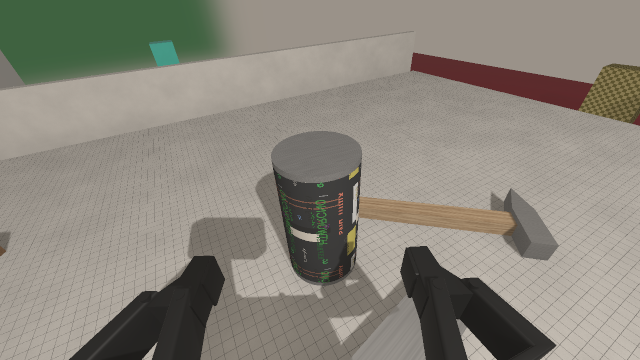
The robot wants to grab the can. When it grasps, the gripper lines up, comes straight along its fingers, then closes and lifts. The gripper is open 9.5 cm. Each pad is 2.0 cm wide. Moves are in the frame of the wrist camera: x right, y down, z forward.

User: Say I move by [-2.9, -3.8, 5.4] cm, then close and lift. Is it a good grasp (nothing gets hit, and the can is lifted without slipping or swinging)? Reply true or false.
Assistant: false
